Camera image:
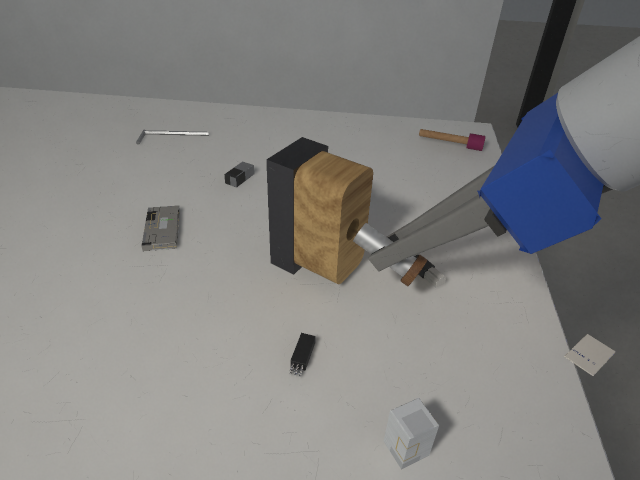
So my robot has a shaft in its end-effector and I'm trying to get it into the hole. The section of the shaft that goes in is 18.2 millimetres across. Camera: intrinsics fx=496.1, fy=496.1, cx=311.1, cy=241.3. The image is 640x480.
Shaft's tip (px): (359, 232)
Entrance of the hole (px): (352, 229)
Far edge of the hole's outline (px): (357, 231)
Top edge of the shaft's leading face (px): (366, 222)
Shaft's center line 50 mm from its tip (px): (411, 268)
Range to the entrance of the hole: 40.4 cm
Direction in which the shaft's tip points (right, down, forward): [-0.80, -0.58, 0.15]
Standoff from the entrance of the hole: 6.3 mm
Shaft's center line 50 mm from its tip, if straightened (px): (416, 256)
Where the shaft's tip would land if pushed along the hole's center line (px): (352, 229)

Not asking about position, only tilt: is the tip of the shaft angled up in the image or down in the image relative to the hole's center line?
Up

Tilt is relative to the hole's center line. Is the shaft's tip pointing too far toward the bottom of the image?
No

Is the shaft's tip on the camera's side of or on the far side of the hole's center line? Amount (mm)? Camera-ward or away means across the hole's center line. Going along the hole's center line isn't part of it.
Far side, 0.1 mm

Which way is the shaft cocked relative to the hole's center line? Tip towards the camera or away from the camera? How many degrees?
Towards, 16°

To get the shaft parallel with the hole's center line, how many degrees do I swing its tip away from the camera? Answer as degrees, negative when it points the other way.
16
